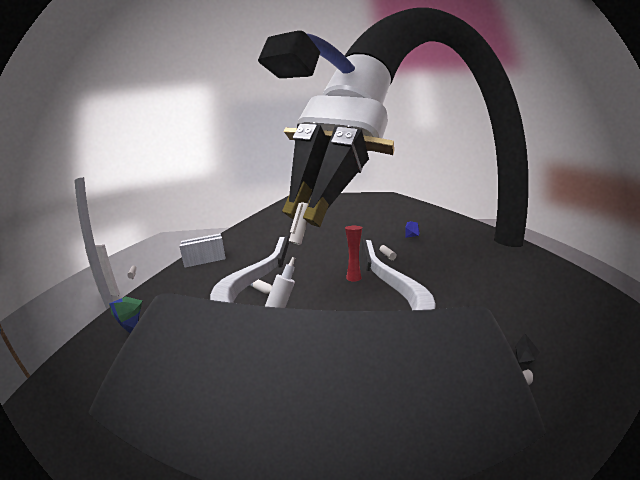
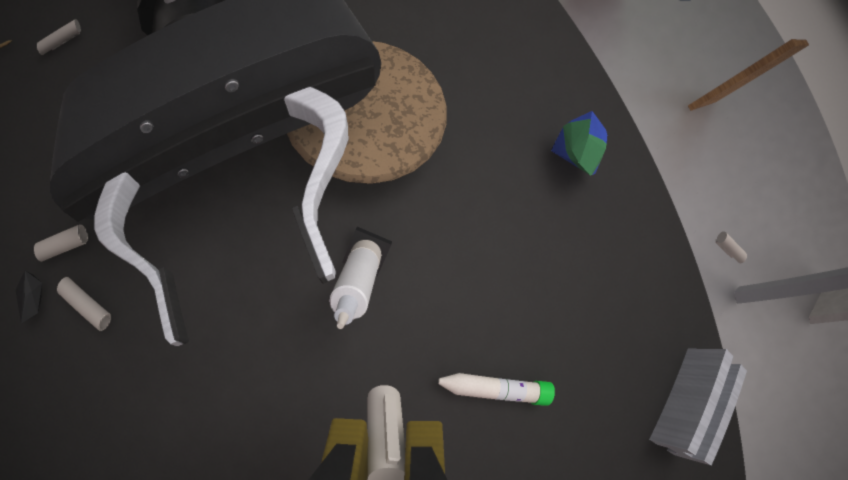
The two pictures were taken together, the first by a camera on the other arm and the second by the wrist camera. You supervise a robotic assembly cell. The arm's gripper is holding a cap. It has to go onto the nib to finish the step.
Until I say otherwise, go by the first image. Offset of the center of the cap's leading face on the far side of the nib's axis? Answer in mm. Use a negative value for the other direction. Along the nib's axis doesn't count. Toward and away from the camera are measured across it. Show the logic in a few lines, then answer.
The first image: leading end at (294, 243), nib at (293, 257)
The second image: leading end at (383, 396), nib at (340, 326)
Let g be the gap along the axis, d the offset away from the first image's camera, and s the offset to the right in the first image
s ≈ -3.3 mm
In the first image it looks 11.1 mm out along the axis: 1.0 g + 0.01 d = 11.1
In the second image it looks 20.5 mm across the axis (right is positive): 0.76 d - 0.66 s = 20.5
Solving: g = 10.9 mm, d = 24.1 mm
Final answer: 24.1

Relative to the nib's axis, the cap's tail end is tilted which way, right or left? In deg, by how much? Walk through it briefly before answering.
Leading end at (294, 243)
30 mm back along its center line: (304, 208)
If it were straight, that would be at (308, 209)
The difference has a component of 3.4 px left
At about 1.2 px/mm, that's 3.4 / 1.2 = 2.8 mm
Its tail end leans asin(2.8 / 30) = 5° that way, so its leading end points right
Final answer: 5° left

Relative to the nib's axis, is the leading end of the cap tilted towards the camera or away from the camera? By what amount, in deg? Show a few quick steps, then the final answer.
If it were straight, the cap would be seen about 93° from end-on
It's seen about 96° from end-on
Its tail end leans 96 - 93 = 3° away from the camera, so its leading end points towards the camera
Final answer: 3° towards
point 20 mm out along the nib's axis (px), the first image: (304, 231)
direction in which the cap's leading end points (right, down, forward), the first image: [-0.26, 0.95, -0.15]
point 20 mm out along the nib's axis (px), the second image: (327, 363)
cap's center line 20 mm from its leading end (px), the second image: (386, 442)
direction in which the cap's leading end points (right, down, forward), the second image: [-0.11, -0.32, 0.94]
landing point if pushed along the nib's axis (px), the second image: (386, 376)
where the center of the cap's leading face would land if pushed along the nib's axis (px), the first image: (289, 255)

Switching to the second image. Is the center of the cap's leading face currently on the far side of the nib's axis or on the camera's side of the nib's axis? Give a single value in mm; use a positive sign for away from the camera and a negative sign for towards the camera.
16.0
